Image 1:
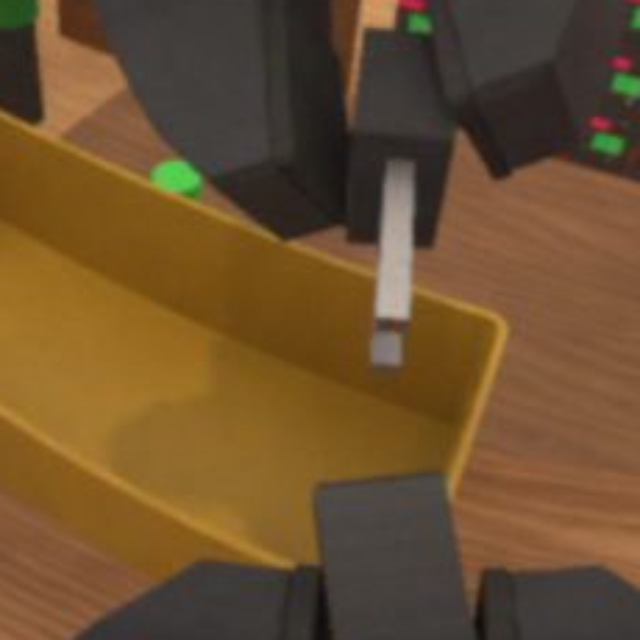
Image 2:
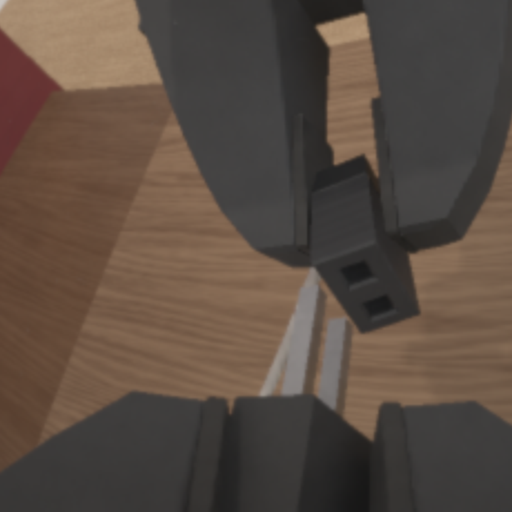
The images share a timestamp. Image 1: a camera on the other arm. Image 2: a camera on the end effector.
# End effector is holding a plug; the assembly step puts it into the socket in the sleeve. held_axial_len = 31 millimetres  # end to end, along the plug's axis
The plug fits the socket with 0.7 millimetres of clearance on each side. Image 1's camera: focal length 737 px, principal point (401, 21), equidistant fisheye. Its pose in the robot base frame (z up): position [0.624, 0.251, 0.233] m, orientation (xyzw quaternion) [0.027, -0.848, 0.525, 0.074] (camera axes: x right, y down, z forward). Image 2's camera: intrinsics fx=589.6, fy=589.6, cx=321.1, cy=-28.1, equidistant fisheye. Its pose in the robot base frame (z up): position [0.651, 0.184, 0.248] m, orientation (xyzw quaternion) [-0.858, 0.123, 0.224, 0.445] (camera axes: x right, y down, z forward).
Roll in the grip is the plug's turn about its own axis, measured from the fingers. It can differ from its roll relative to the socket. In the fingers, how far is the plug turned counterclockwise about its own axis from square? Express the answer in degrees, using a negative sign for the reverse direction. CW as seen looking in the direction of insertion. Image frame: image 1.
27.1
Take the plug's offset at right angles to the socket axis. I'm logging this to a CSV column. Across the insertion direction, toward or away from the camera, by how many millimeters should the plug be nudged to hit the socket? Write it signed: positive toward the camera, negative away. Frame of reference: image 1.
-9
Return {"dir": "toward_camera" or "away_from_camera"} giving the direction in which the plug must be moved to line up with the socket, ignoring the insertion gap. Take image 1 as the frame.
{"dir": "away_from_camera"}
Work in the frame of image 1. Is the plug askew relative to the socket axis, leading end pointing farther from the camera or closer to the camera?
closer
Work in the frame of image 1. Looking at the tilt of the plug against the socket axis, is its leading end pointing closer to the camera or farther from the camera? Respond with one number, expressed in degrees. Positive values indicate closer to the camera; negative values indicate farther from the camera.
9.3
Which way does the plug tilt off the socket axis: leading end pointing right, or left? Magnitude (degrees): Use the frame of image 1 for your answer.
left, 10.6°
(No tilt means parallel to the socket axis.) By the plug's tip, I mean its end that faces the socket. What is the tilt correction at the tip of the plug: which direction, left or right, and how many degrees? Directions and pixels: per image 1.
Right, 10.6°
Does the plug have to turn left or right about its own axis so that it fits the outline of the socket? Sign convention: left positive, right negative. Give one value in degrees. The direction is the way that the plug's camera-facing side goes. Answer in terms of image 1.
-1.0
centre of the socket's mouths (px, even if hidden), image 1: (370, 491)
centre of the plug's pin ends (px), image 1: (388, 348)
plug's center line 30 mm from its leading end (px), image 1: (401, 94)
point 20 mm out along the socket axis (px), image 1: (342, 288)
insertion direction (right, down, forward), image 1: [0.15, 0.72, -0.68]
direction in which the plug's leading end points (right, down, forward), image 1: [-0.03, 0.61, -0.79]
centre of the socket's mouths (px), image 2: (368, 292)
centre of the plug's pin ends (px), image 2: (328, 307)
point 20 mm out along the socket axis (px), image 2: (379, 402)
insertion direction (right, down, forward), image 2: [-0.01, -0.24, 0.97]
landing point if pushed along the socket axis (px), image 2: (326, 255)
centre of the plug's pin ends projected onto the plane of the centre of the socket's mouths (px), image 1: (408, 471)
